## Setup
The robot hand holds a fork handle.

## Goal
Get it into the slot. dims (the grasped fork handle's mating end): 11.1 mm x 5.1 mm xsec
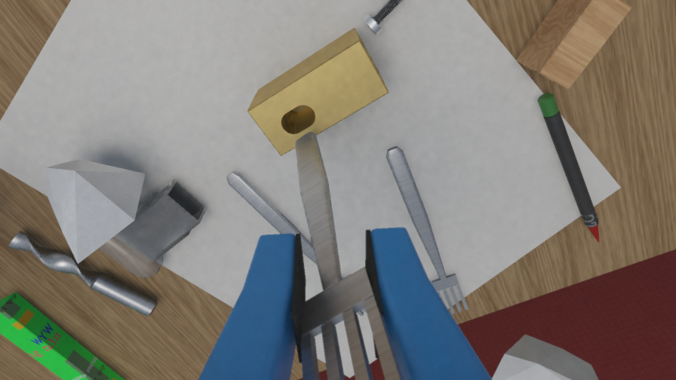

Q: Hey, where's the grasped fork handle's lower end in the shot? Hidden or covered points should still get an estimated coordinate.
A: [305, 137]
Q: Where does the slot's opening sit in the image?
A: [298, 119]
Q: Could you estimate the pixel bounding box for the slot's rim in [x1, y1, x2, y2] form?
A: [281, 105, 315, 134]
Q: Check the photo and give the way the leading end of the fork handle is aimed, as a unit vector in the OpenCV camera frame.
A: [-0.13, -0.43, 0.90]
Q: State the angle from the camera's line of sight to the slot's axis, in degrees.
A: 20
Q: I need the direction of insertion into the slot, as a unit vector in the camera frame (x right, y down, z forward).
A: [-0.03, -0.49, 0.87]
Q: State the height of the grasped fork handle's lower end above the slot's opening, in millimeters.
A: 11.7
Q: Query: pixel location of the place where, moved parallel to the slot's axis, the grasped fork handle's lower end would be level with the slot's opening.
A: [306, 129]
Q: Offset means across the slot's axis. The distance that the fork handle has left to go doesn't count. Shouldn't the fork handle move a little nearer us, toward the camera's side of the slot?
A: Yes
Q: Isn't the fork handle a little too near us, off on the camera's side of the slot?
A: No
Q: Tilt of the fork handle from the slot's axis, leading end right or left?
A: Left
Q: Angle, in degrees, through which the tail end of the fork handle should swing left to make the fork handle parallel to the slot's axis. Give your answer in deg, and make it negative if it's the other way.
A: 5
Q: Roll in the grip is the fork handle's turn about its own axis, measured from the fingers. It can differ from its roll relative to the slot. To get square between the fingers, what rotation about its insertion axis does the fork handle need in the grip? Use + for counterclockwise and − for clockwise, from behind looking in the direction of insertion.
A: -29°
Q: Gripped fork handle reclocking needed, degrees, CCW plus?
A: -29°
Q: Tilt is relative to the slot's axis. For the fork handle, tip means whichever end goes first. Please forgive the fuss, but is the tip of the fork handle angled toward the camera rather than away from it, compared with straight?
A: No
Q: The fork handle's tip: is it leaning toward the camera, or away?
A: away
